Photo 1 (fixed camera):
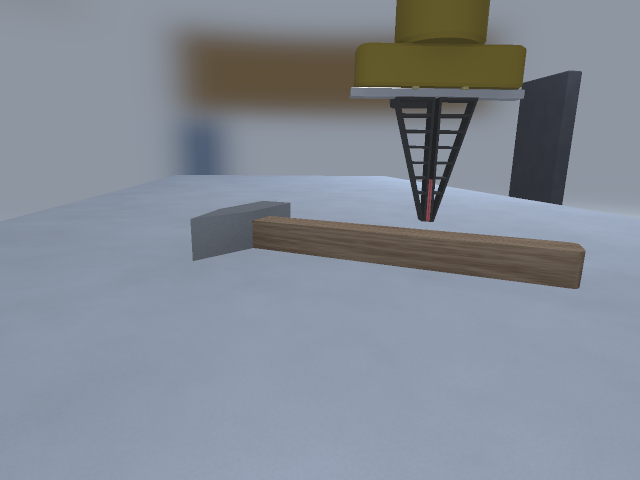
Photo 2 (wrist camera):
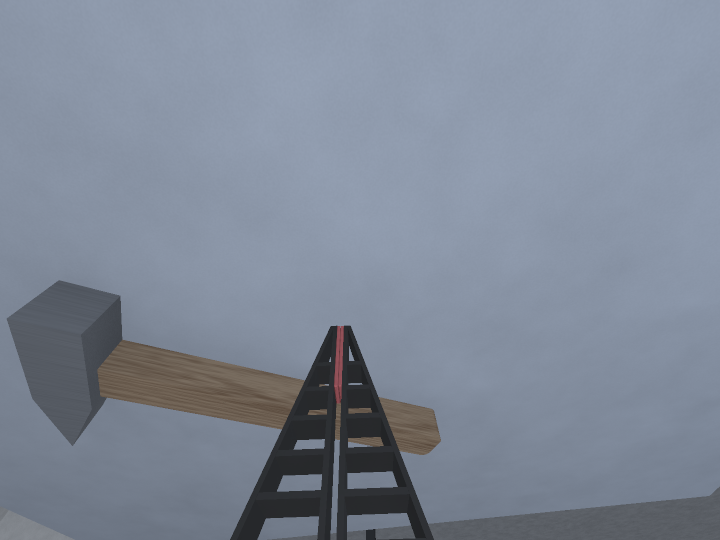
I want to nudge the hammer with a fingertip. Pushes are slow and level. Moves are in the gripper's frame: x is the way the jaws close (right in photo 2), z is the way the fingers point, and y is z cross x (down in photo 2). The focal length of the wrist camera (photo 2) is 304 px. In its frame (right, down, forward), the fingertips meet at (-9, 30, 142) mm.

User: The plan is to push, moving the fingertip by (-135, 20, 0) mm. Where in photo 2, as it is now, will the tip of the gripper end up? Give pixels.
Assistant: (75, 373)

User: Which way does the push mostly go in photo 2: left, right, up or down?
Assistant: left

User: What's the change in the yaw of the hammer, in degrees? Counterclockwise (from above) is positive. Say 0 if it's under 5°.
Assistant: 0

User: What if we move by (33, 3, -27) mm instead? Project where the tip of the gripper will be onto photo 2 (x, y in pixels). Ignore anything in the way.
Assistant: (421, 386)

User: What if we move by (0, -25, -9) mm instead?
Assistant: (336, 306)

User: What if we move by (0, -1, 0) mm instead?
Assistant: (341, 332)

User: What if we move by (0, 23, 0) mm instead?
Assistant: (344, 366)
